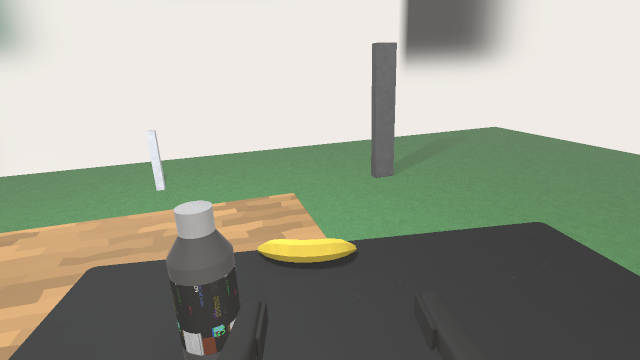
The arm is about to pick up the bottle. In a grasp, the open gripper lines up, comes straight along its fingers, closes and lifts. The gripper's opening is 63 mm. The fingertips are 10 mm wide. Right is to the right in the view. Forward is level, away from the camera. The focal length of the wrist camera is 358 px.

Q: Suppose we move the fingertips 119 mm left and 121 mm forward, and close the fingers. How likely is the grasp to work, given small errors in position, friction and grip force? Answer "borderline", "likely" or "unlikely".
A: borderline

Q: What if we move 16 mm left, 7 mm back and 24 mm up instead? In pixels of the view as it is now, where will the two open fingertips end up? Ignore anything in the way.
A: [217, 273] and [379, 264]

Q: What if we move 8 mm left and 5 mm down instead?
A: [249, 320] and [394, 313]
